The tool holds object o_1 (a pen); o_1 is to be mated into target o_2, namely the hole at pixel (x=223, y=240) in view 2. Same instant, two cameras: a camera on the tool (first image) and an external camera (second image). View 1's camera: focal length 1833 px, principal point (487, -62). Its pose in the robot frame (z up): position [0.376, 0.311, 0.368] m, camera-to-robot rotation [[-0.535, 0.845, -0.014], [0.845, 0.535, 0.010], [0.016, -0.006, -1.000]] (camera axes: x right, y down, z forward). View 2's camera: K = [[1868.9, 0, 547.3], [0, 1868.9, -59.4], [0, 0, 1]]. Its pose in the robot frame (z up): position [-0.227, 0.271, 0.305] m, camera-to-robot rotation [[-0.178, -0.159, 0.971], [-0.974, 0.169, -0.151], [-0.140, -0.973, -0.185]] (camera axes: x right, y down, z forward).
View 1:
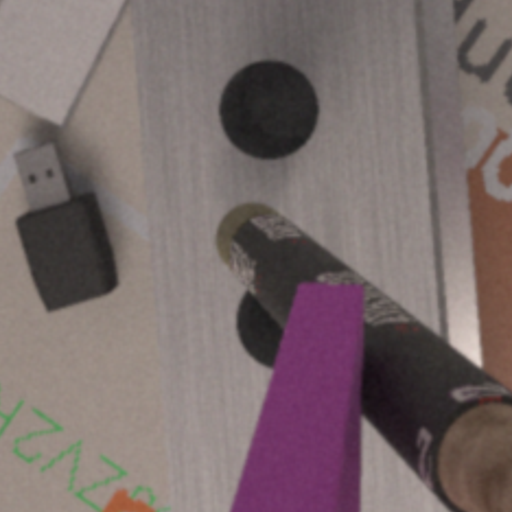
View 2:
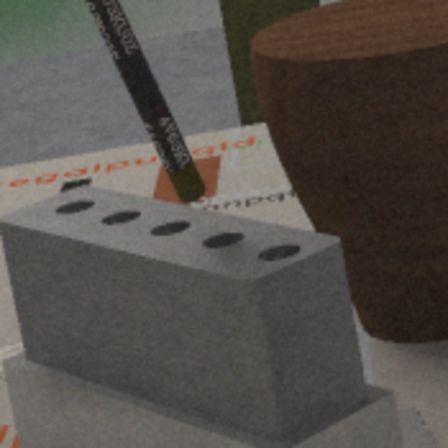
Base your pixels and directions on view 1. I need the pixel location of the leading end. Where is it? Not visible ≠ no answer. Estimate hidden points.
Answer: (250, 237)
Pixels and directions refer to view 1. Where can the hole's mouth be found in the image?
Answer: (269, 109)
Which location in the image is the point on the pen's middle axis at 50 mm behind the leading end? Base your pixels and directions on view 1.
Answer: (319, 300)
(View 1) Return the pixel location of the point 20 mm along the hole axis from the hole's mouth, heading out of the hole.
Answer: (253, 122)
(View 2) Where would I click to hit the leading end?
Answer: (194, 197)
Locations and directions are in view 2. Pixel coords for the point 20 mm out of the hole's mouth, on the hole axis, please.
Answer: (213, 185)
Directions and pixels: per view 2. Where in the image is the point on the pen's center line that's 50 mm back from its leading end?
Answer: (137, 77)
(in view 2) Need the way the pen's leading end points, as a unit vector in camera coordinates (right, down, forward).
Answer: [0.32, 0.88, 0.36]
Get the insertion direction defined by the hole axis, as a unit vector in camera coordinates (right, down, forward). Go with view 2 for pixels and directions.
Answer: [0.14, 0.97, 0.19]
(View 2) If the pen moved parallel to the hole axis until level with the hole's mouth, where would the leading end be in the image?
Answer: (200, 231)
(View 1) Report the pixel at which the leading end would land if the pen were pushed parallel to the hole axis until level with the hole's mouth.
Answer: (260, 223)
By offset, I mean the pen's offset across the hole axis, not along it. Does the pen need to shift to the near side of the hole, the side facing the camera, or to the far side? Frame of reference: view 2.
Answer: near
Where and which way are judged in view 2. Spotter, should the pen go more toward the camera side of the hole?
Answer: Yes
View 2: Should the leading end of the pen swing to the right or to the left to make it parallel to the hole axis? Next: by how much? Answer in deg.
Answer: Left, 13°
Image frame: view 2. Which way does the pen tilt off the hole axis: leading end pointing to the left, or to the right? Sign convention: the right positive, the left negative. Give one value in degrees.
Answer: 13
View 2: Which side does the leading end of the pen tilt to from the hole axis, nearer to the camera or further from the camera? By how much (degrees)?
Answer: Further, 8°
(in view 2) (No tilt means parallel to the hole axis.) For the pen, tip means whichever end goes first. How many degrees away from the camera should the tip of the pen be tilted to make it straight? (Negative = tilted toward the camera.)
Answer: -8°
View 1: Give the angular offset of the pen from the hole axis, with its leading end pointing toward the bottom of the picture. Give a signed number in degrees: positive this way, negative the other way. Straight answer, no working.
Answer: 0
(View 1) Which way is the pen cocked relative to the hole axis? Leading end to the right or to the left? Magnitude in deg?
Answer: Left, 15°
